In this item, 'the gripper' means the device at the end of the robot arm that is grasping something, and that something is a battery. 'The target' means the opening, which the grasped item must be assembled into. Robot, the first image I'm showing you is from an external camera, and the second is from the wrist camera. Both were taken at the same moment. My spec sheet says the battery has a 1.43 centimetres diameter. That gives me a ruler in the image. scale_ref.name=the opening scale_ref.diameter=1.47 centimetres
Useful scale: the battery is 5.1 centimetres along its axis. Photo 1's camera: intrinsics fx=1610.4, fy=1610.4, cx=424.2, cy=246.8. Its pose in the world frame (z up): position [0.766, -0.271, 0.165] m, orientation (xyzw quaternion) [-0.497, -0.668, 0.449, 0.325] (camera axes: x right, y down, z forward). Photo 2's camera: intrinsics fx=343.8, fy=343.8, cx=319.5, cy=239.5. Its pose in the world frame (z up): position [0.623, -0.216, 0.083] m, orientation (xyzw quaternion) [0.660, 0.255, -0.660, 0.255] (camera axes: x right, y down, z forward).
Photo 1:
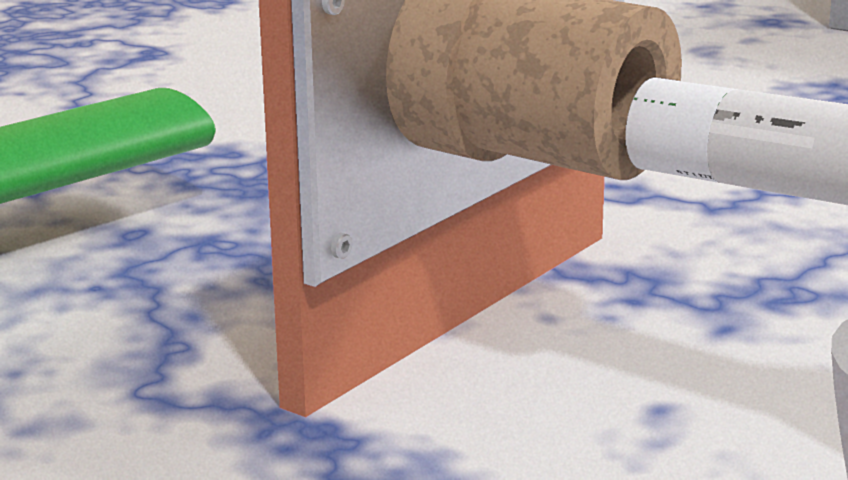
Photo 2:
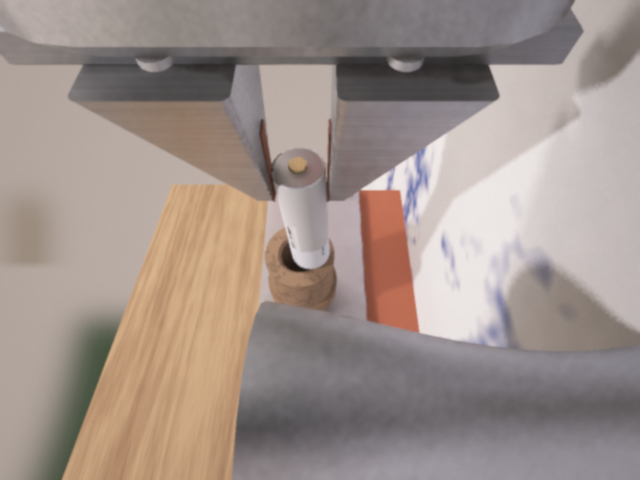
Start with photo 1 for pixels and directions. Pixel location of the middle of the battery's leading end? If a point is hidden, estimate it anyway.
(647, 123)

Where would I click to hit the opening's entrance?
(639, 94)

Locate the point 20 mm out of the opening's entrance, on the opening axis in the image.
(757, 117)

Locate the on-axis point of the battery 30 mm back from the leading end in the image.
(828, 151)

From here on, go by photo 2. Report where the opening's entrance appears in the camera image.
(299, 253)

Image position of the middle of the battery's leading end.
(311, 252)

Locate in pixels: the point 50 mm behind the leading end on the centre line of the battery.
(298, 167)

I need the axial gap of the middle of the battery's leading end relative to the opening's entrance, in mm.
1.5 mm

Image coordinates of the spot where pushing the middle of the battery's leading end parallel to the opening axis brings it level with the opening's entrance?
(311, 253)

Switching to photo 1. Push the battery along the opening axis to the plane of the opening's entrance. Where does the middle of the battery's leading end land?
(638, 121)

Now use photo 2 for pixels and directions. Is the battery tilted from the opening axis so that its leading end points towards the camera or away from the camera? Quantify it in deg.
0 degrees

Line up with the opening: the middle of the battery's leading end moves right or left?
left

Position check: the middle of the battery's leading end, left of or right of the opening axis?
right

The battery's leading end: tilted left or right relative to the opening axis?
right
